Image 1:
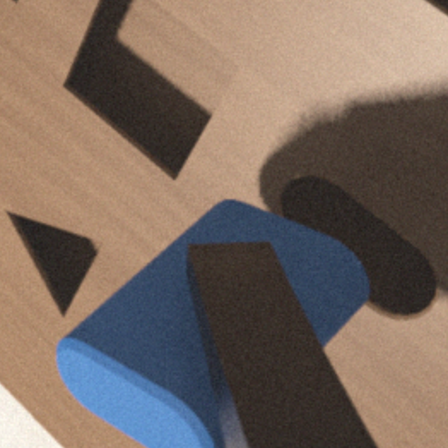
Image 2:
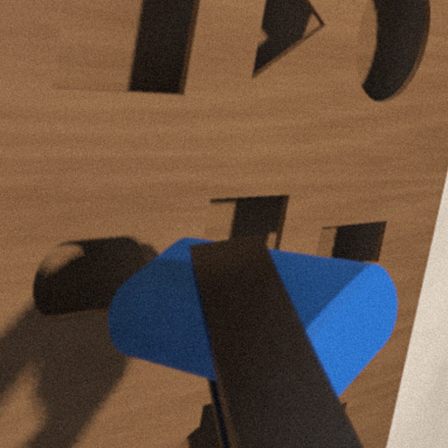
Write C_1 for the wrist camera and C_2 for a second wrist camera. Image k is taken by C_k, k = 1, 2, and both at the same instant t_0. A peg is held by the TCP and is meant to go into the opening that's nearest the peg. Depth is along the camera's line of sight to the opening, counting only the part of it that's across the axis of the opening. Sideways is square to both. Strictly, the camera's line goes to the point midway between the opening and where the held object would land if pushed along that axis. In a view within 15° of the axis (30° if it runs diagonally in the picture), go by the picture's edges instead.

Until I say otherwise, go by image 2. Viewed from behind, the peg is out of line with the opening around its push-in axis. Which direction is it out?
Counterclockwise
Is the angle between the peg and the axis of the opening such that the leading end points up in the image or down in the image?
Down
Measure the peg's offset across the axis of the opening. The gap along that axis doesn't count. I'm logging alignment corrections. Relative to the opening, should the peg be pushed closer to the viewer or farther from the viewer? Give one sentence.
It should be pushed closer to the viewer.
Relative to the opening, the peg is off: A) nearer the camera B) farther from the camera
B
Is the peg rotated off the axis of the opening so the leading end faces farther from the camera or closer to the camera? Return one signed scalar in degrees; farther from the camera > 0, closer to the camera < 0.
4
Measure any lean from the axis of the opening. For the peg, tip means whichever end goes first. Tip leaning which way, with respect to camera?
Away from the camera.
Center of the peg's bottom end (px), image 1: (289, 250)
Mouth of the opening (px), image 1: (352, 246)
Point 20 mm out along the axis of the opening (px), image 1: (294, 302)
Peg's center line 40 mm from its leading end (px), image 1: (136, 397)
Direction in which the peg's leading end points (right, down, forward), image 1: [0.71, -0.50, 0.49]
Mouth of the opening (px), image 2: (92, 277)
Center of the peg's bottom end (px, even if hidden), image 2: (156, 294)
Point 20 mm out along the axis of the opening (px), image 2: (167, 311)
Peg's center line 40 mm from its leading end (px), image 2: (340, 333)
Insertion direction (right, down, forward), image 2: [-0.63, -0.22, 0.74]
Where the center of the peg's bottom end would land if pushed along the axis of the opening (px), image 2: (115, 276)
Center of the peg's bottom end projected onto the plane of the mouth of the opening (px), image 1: (322, 220)
